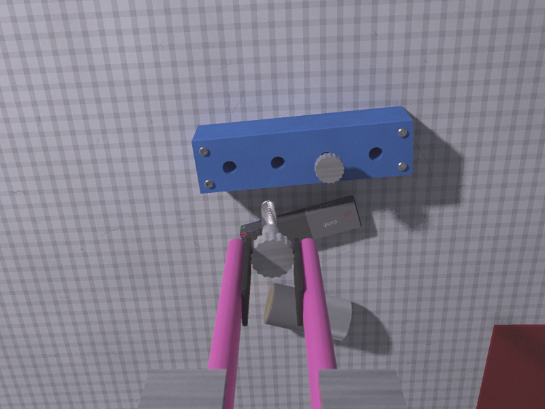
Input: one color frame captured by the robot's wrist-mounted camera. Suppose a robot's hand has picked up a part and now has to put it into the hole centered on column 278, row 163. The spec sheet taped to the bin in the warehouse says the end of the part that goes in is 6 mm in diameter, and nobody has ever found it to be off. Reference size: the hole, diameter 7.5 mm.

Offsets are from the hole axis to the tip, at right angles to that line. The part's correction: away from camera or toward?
Away from the camera.
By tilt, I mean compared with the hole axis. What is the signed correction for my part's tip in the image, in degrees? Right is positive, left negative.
2°
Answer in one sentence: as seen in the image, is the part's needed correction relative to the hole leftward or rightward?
Its needed correction is rightward.
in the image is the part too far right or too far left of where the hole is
too far left
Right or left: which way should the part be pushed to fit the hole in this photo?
It should be pushed to the right.
